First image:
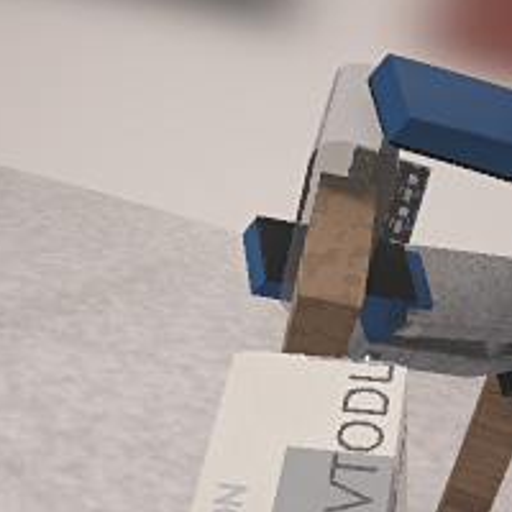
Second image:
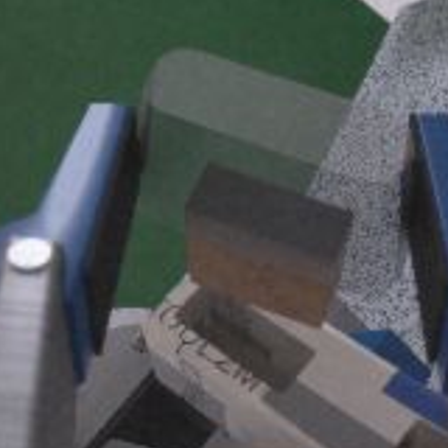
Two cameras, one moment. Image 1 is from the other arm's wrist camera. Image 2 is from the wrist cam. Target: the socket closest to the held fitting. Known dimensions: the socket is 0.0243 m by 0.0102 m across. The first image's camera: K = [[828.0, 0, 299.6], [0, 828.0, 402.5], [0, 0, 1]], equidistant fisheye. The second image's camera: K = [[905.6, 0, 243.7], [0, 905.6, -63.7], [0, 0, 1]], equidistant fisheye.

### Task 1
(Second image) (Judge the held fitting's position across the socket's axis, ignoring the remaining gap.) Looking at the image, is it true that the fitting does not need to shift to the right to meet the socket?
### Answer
Yes
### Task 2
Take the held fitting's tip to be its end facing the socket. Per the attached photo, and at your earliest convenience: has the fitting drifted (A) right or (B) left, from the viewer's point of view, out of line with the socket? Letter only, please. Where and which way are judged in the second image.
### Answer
A
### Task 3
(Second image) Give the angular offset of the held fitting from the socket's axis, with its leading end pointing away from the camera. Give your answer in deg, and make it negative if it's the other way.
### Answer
-2
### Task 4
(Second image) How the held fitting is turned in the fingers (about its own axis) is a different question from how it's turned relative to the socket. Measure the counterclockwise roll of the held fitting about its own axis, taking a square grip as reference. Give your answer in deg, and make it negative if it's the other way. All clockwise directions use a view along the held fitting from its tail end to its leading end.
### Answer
-20
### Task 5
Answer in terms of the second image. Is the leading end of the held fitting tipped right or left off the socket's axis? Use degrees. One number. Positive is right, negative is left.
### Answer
-1
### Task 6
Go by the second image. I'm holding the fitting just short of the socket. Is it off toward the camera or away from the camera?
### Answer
It's off away from the camera.
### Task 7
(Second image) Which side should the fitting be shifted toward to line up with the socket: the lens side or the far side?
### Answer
the lens side
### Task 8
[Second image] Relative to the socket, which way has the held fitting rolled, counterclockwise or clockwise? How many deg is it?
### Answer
Counterclockwise, 15°
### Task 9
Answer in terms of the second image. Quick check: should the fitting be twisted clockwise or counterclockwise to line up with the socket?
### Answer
clockwise
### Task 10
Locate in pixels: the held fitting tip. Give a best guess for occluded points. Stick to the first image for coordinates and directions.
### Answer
(315, 348)
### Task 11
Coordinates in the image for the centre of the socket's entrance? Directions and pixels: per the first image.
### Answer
(340, 421)
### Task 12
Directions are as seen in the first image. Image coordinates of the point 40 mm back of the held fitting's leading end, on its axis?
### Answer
(346, 168)
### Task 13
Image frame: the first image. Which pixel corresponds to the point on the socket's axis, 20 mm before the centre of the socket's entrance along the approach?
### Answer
(361, 308)
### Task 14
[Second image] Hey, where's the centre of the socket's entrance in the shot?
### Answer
(243, 334)
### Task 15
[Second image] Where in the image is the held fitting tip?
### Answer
(264, 285)
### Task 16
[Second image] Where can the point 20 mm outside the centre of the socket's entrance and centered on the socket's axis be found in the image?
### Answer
(242, 288)
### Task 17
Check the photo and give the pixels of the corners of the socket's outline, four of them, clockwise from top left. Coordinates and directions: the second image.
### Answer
(208, 276), (317, 351), (282, 395), (171, 316)
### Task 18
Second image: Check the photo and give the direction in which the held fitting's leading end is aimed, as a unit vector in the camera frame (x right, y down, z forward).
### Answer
[-0.01, 0.75, 0.67]
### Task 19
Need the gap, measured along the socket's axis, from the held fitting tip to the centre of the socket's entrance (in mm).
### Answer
11.9 mm
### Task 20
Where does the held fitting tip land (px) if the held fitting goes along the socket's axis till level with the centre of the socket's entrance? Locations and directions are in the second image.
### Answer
(263, 312)
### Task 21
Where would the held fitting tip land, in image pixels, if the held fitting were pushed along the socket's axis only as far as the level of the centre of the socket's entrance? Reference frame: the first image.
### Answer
(300, 417)
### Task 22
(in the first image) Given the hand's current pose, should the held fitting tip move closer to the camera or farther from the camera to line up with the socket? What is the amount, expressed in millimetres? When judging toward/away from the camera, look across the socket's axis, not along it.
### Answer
Closer, 1.1 mm
